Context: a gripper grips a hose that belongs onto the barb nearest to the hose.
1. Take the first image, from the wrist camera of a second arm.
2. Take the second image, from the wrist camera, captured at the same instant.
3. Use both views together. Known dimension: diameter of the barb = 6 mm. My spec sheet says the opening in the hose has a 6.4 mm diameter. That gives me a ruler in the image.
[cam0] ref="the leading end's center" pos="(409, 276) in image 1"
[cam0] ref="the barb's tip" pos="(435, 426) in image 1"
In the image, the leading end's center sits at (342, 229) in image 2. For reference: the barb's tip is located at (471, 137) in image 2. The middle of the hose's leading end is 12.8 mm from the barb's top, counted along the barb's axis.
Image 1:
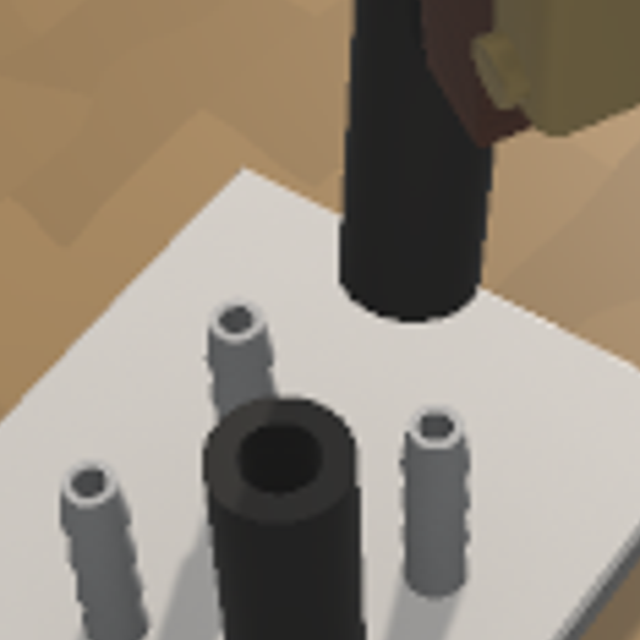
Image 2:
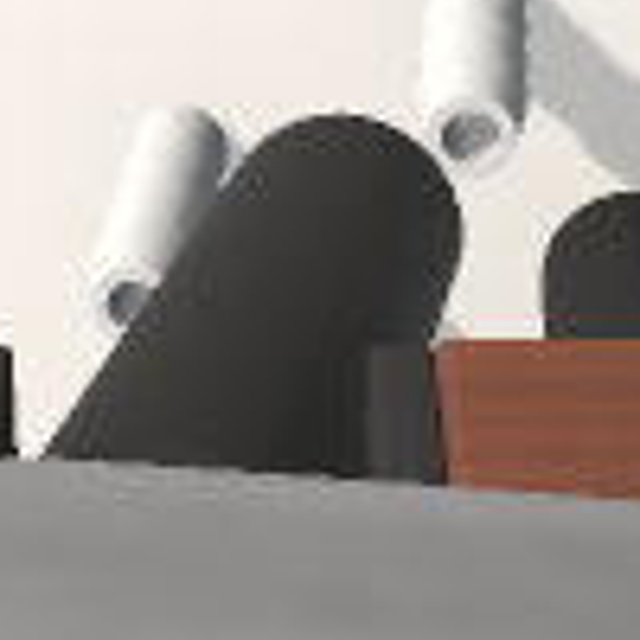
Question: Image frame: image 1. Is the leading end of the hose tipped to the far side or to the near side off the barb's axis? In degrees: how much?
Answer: near side, 8 degrees
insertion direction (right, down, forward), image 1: [-0.01, 0.51, 0.86]
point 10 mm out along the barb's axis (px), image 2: (468, 218)
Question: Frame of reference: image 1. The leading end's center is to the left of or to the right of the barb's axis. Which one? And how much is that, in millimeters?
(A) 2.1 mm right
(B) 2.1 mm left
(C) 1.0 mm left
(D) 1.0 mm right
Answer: B
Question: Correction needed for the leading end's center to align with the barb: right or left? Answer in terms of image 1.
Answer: right
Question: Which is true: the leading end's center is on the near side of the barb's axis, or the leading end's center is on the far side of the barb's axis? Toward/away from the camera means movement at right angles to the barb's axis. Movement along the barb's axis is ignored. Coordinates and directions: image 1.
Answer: far side
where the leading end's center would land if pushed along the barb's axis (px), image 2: (356, 126)
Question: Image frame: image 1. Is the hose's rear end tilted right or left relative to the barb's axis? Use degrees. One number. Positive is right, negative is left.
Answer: 4
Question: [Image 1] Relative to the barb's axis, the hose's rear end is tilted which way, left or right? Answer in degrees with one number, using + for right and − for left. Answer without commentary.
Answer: 4
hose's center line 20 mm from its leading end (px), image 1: (425, 78)
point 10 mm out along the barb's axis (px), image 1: (436, 351)
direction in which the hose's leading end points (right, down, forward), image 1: [-0.07, 0.63, 0.77]
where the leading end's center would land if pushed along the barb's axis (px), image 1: (410, 374)
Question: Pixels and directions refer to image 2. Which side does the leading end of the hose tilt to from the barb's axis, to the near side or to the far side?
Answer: far side
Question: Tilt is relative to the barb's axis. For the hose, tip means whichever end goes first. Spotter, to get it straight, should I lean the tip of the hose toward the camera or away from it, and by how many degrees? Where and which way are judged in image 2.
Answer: Toward the camera, 7°
